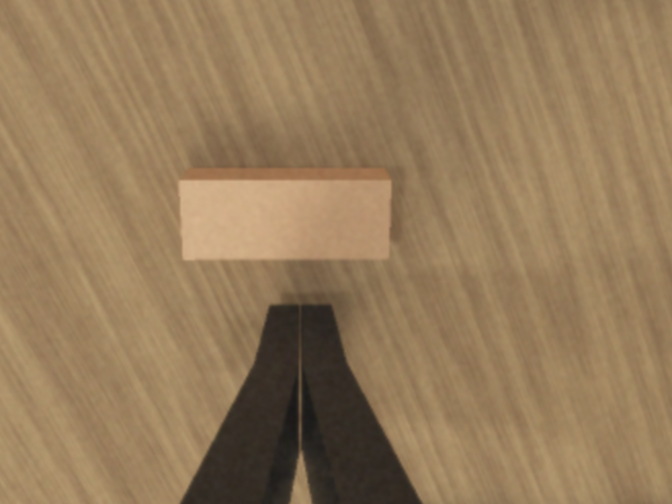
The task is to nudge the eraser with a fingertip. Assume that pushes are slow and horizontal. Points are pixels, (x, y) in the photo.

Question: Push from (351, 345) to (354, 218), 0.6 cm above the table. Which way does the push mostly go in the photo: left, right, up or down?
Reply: up

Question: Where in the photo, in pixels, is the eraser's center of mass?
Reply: (286, 212)

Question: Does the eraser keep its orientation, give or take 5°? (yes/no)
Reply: no
